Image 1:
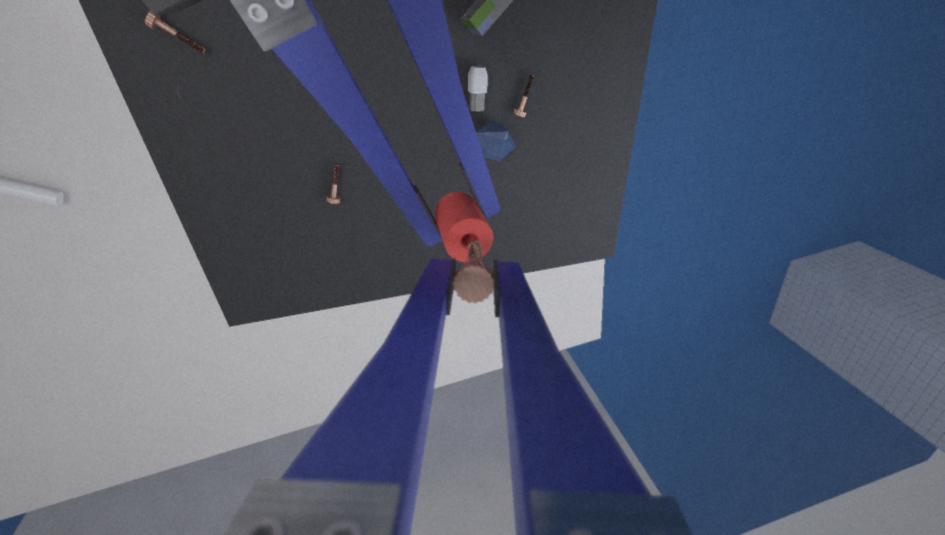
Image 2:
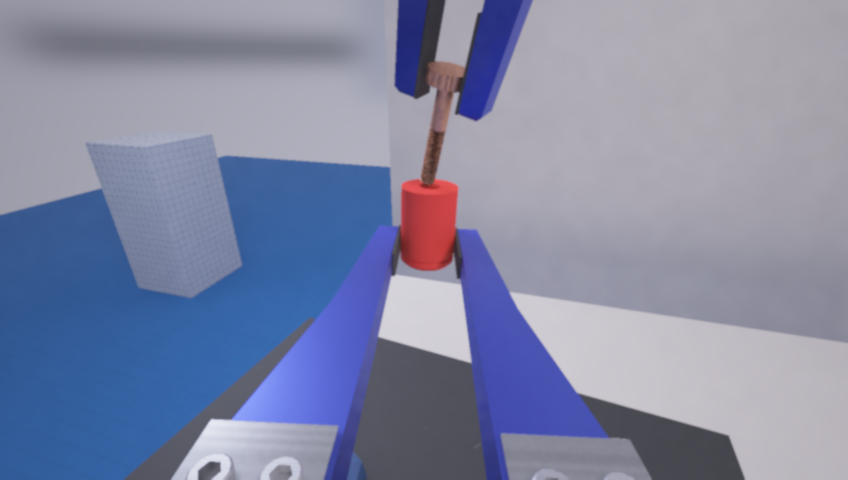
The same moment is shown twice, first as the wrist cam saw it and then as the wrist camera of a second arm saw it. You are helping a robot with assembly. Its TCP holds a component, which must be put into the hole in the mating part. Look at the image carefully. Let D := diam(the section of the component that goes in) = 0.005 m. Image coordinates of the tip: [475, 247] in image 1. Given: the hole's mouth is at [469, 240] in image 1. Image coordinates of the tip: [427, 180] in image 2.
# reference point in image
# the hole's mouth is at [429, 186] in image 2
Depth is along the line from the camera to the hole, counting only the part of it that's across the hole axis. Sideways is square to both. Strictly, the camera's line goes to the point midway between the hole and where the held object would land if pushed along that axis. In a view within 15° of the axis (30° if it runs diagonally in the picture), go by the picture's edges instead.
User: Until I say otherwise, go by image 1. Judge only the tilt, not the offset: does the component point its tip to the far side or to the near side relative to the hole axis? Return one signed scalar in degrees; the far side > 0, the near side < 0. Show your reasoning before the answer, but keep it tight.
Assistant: Tip at [475, 247]
30 mm back along its center line: [473, 278]
If it were straight, that would be at [497, 294]
The difference has a component of 21.4 px to the near side
At about 2.56 px/mm, that's 21.4 / 2.56 = 8.4 mm
Its tail end leans asin(8.4 / 30) = 16° that way, so its tip points to the far side
Final answer: +16

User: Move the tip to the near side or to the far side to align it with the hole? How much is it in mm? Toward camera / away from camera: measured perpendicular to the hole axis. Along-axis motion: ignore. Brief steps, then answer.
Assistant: Image 1: tip at [475, 247], hole at [469, 240]
Image 2: tip at [427, 180], hole at [429, 186]
Let g be the gap along the axis, d the offset away from image 1's camera, and s the offset to the right in image 1
s ≈ 1.0 mm
In image 1 it looks 3.1 mm out along the axis: 0.53 g + 0.85 d - 0.01 s = 3.1
In image 2 it looks 1.7 mm out along the axis: 0.96 g + 0.27 d + 0.01 s = 1.7
Solving: g = 0.9 mm, d = 3.1 mm
Final answer: 3.1 mm to the near side

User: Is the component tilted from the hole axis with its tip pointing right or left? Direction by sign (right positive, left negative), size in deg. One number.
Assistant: +9
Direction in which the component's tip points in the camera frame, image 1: [0.02, -0.36, 0.93]
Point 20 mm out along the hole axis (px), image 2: [432, 120]
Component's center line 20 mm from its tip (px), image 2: [439, 121]
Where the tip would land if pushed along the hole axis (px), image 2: [427, 183]
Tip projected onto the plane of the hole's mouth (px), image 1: [474, 246]

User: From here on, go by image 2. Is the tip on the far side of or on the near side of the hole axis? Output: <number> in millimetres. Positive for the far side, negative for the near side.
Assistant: +3.1

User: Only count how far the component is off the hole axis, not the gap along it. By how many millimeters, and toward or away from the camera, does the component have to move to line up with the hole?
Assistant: 3.1 mm toward the camera.
